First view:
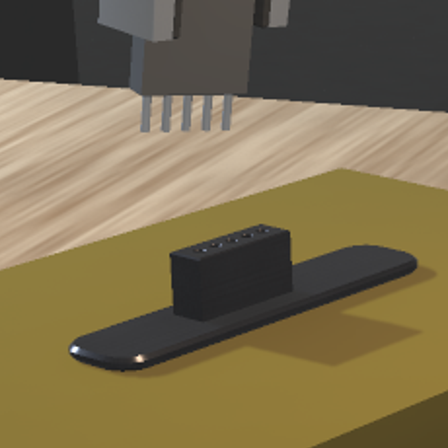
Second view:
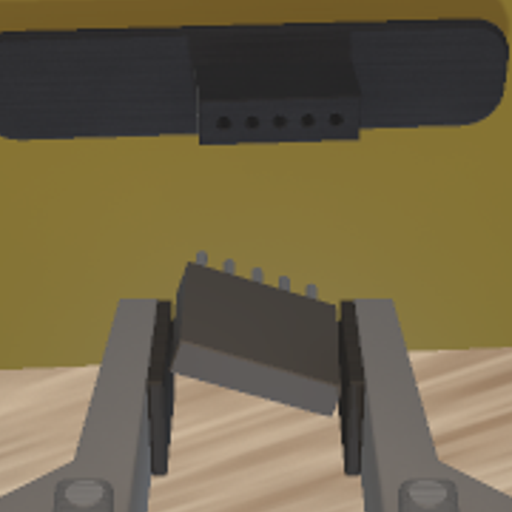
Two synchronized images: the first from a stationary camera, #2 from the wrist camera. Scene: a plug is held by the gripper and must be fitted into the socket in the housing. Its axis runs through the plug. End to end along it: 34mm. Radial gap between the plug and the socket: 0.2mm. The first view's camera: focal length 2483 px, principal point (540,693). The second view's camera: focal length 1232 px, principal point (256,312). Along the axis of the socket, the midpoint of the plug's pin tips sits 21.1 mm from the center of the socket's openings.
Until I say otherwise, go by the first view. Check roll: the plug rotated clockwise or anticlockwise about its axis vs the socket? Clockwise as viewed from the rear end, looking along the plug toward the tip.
clockwise
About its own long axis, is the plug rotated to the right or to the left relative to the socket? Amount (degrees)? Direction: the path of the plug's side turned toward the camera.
left, 18.9°
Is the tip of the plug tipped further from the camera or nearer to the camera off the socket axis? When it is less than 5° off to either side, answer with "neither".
neither
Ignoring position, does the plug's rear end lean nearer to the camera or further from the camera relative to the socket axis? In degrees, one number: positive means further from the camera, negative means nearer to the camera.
-1.5
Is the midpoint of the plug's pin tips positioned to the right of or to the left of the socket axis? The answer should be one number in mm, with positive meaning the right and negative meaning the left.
-8.8
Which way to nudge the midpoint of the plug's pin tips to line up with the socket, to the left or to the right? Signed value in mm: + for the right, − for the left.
8.8
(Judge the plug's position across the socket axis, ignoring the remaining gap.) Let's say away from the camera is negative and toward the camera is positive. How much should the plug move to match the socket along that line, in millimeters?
+17.0 mm
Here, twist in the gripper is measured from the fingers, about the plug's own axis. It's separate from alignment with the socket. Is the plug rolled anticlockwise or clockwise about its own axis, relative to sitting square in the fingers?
clockwise
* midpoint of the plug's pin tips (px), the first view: (185,130)
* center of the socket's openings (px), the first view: (230,240)
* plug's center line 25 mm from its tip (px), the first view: (193,20)
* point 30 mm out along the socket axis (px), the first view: (223,107)
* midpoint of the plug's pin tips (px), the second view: (256,272)
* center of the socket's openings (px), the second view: (280,121)
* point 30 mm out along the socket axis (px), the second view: (297,210)
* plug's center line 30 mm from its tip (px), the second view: (256,365)
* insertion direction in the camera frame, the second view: [-0.08, -0.60, 0.79]
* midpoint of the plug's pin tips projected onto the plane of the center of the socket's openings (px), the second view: (248,208)
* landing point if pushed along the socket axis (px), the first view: (191,221)
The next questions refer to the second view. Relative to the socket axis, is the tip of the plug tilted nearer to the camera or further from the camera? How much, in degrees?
further, 7.0°
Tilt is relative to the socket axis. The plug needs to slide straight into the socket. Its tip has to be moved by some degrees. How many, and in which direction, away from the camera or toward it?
7.0 degrees, toward the camera.
